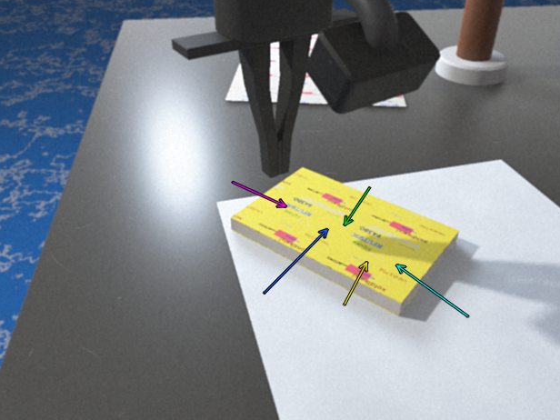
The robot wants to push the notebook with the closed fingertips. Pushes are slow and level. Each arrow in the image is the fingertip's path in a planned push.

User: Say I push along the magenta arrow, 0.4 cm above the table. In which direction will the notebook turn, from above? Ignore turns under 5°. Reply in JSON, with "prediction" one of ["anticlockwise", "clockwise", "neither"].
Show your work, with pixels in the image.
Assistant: The push goes from (232, 182) to (285, 206).
In the image, it goes mostly right.
The center of mass is at (342, 230).
The push's line passes through the center of mass.
Pushing right, through the center of mass, slides it with almost no turn.
Answer: {"prediction": "neither"}
